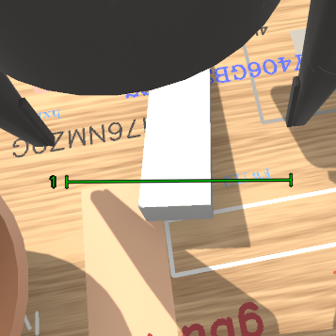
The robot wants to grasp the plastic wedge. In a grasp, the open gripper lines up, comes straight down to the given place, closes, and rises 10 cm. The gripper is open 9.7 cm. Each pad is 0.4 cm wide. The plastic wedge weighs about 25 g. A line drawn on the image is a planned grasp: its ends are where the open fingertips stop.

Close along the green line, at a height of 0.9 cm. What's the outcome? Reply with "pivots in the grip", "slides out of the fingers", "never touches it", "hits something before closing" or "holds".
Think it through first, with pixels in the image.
Open fingertips: [66, 181] and [290, 180]
Way in: clear.
The fingers overlap it by 0.8 cm from their tips.
Width at the pads: 2.8 cm
Once gripped, the pads press on it head-on.
Weight: about 25 g
Center of mass: [178, 149], 1.6 cm horizontally from the middle of where it's gripped
The pads can hold that.
Answer: holds
